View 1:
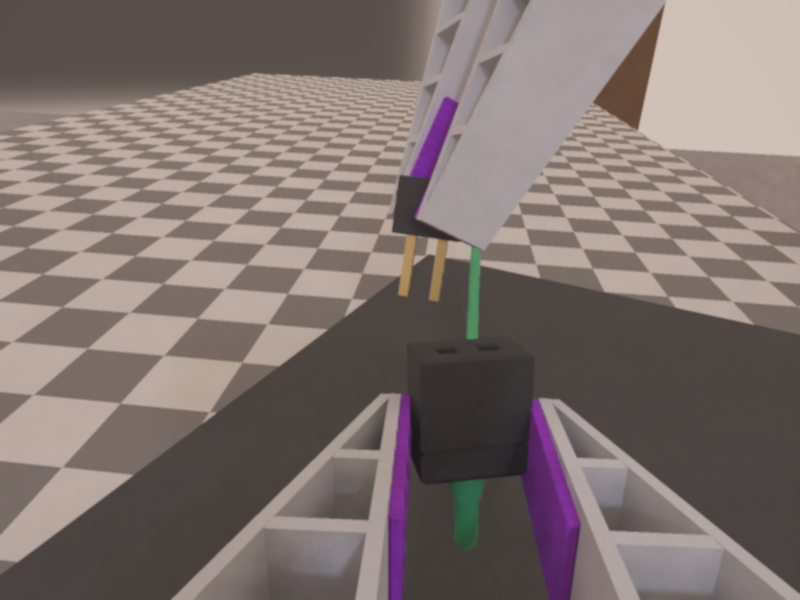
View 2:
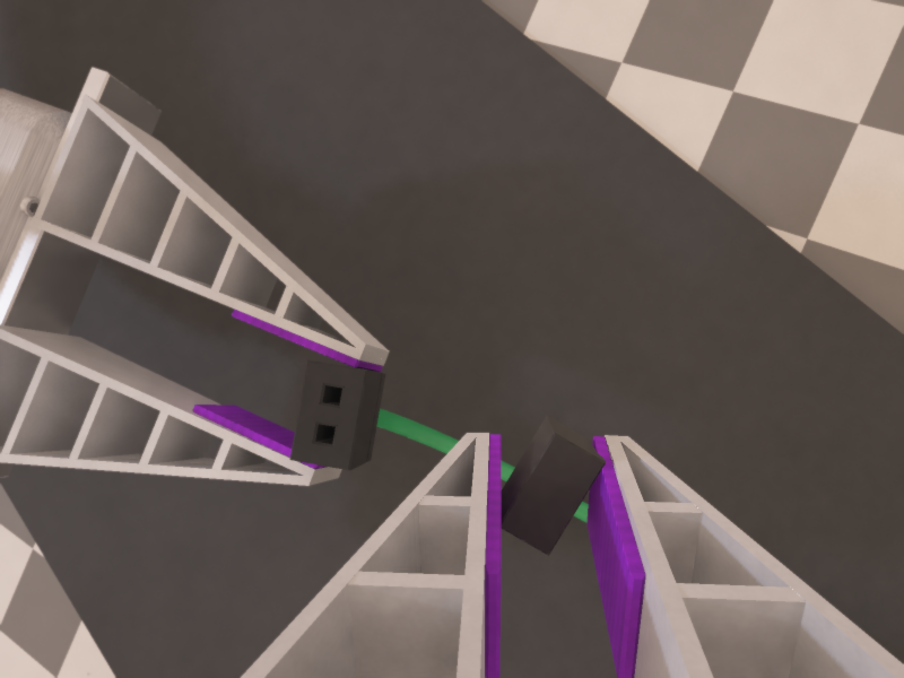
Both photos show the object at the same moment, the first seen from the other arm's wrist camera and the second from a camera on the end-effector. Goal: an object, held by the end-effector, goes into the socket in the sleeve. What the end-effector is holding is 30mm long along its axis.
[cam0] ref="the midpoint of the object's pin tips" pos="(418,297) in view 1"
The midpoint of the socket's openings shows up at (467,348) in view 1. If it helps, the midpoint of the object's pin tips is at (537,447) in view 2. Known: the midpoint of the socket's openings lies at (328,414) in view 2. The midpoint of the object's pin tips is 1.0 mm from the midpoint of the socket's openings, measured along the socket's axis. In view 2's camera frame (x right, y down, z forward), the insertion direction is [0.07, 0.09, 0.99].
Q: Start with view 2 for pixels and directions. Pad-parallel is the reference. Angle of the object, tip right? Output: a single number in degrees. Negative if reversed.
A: -1

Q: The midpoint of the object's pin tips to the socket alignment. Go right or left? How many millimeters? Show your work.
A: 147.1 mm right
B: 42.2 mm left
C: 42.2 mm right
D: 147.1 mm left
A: Tip at (537,447), socket at (328,414)
Gap along the axis ≈ 1.0 mm
Pushed straight in, it lands at (537,447)
Its miss has a component of 208.7 px right
Scale that way ≈ 4.94 px/mm
Offset = 208.7 / 4.94 = 42.2 mm
So: B

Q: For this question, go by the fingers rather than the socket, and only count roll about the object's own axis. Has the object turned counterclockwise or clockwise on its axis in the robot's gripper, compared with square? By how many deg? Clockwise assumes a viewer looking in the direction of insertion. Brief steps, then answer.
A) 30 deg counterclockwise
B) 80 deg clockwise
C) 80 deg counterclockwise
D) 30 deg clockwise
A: Across its tip, its midline runs from (524,469) to (550,425)
Square in the fingers, that would run from (536,473) to (537,421)
So it's rolled about 30° clockwise
So: D

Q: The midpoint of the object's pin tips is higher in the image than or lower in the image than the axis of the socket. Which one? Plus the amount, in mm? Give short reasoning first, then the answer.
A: Tip at (537,447), socket at (328,414)
Gap along the axis ≈ 1.0 mm
Pushed straight in, it lands at (537,447)
Its miss has a component of 31.7 px down in the image
Scale that way ≈ 5.0 px/mm
Offset = 31.7 / 5.0 = 6.3 mm
So: Lower, 6.3 mm

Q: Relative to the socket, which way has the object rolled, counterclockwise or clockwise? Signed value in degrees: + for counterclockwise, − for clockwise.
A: -21

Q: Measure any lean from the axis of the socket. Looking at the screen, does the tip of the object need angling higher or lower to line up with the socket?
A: Lower

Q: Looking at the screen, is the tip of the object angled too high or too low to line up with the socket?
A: Too high
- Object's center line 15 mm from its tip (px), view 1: (427,239)
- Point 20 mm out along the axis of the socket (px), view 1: (468,240)
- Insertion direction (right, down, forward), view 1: [0.02, 0.98, 0.21]
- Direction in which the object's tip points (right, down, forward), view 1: [-0.14, 0.98, 0.15]
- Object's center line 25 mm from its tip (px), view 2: (548,485)
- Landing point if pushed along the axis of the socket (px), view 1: (418,301)

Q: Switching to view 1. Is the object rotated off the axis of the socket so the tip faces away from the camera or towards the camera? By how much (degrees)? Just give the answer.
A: Towards, 4 deg

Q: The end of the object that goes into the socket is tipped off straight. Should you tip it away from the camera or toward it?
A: away
